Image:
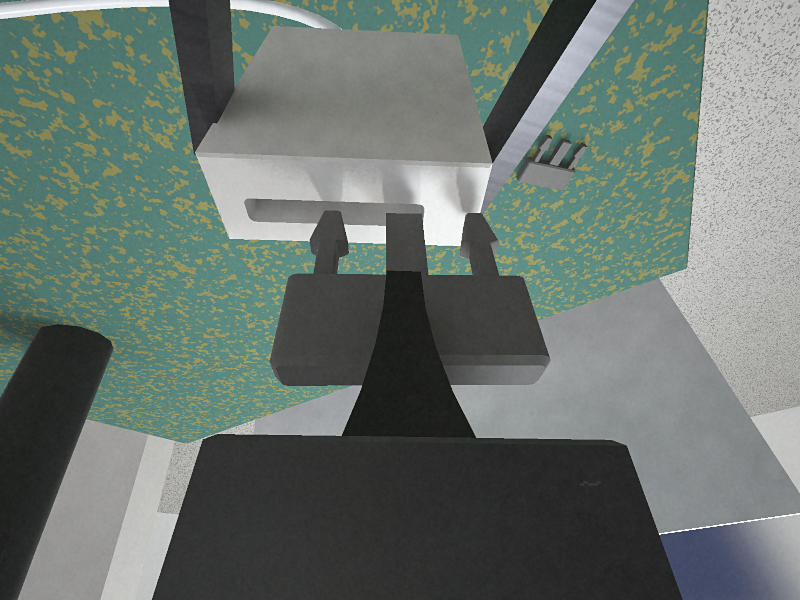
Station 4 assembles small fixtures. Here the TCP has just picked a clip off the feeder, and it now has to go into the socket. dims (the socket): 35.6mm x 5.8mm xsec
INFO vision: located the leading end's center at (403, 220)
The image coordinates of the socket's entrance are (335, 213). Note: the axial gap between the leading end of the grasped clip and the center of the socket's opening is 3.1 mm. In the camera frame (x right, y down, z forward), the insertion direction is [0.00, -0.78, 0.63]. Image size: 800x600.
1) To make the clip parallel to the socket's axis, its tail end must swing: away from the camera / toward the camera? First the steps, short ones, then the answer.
If it were straight, the clip would be seen about 40° from end-on
It's seen about 38° from end-on
Its tail end leans 40 - 38 = 2° toward the camera, so its leading end points away from the camera
Answer: away

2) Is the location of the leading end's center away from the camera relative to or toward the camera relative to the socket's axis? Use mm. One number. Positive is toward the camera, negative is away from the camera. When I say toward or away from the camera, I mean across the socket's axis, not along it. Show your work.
Leading end at (403, 220), socket at (335, 213)
Gap along the axis ≈ 3.1 mm
Pushed straight in, it lands at (403, 210)
Its miss has a component of 8.9 px toward the camera
Scale that way ≈ 3.99 px/mm
Offset = 8.9 / 3.99 = 2.2 mm
Answer: 2.2

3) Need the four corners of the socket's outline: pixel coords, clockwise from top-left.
(242, 198), (425, 204), (422, 227), (250, 221)

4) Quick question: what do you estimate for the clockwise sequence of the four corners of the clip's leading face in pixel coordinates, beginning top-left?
(322, 210), (483, 213), (479, 230), (325, 228)

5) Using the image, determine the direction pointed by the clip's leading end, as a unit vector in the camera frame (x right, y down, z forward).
[-0.03, -0.76, 0.65]

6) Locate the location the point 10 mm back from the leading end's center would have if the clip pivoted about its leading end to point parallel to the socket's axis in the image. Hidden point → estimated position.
(403, 257)
